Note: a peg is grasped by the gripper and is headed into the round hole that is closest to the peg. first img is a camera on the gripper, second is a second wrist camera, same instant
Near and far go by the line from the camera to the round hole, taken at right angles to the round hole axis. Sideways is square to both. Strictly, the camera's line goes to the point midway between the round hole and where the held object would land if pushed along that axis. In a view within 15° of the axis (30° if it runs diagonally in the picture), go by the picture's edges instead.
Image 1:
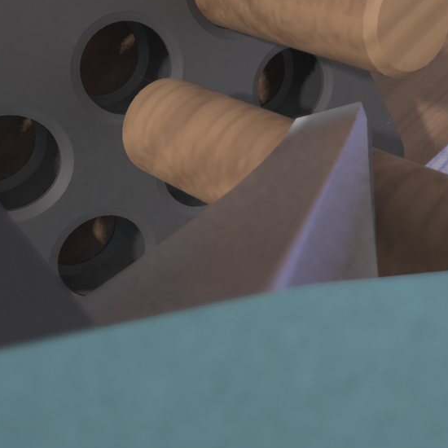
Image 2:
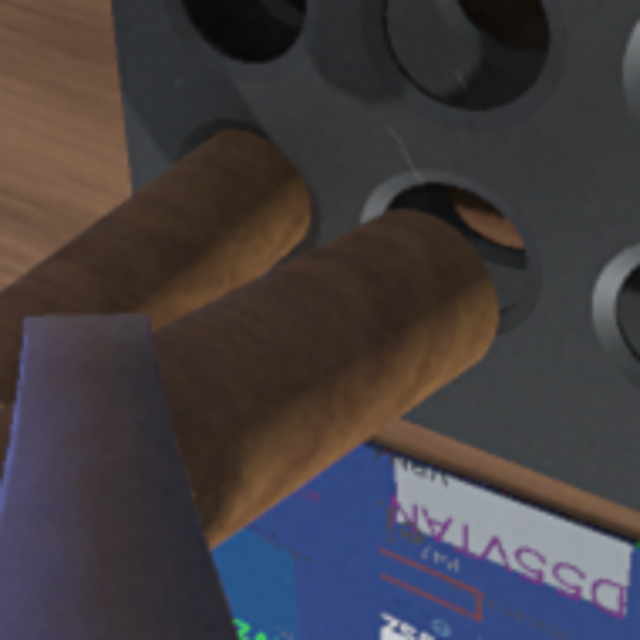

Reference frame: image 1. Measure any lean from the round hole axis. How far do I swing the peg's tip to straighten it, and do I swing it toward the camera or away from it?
10°, away from the camera

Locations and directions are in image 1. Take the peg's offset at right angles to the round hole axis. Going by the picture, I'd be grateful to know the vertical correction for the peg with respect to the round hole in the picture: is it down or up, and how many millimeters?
Up, 6.1 mm

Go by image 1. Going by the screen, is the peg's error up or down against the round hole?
The error is down on the screen.

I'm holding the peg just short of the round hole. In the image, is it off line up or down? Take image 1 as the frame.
down

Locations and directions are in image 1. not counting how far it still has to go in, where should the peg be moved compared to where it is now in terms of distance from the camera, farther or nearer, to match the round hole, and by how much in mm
nearer, 3.7 mm
